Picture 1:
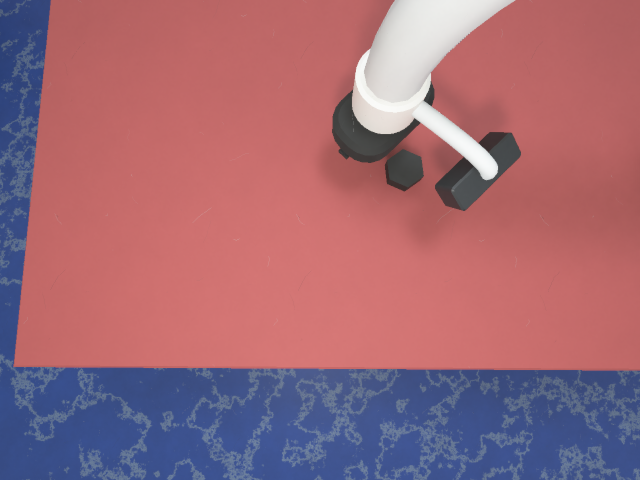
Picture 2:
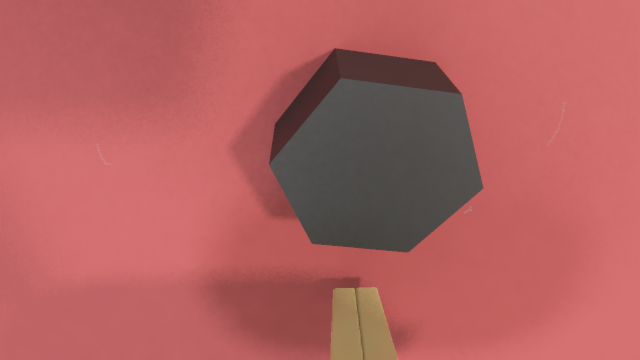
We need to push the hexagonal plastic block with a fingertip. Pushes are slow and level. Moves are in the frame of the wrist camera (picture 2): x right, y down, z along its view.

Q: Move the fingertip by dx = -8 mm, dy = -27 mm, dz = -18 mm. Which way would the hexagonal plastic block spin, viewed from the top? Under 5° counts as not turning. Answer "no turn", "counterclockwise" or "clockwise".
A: clockwise
